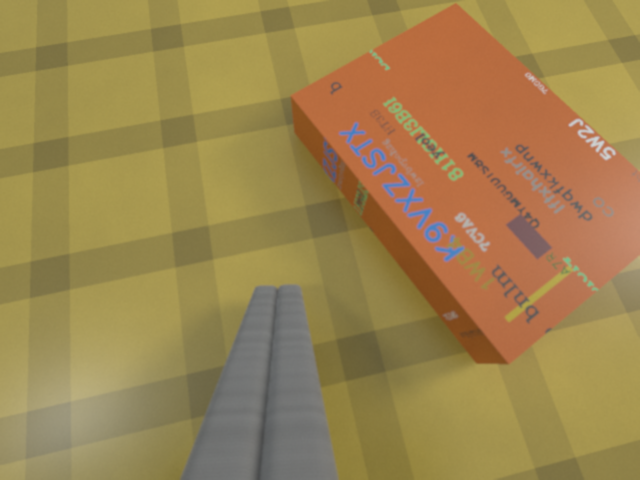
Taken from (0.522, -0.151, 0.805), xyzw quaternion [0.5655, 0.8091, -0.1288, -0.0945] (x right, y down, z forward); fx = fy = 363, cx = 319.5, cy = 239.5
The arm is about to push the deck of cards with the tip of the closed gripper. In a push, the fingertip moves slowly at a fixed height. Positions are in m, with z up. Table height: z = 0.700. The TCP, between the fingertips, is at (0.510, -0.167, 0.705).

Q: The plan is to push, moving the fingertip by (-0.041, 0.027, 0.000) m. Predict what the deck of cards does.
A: It slides along with almost no turn.
